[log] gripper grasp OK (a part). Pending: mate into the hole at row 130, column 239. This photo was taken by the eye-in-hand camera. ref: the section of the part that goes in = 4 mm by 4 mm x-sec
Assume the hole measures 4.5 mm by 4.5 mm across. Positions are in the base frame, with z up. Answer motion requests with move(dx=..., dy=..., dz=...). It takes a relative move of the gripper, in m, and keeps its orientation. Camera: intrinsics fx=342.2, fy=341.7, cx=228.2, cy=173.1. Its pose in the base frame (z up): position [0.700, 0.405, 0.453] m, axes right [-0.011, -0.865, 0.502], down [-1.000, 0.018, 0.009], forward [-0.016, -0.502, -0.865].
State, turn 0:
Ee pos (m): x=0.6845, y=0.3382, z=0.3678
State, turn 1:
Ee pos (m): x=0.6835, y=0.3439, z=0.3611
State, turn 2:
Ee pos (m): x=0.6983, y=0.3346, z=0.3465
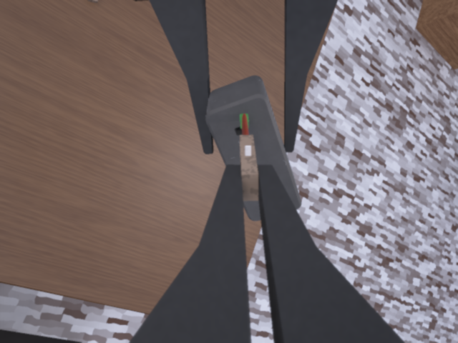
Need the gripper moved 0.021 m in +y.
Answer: move(dx=0.0000, dy=0.0210, dz=0.0000)

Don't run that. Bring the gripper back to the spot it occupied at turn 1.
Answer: move(dx=-0.0148, dy=0.0093, dz=0.0146)

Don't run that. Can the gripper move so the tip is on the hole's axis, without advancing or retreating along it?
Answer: move(dx=-0.0066, dy=-0.0001, dz=-0.0045)
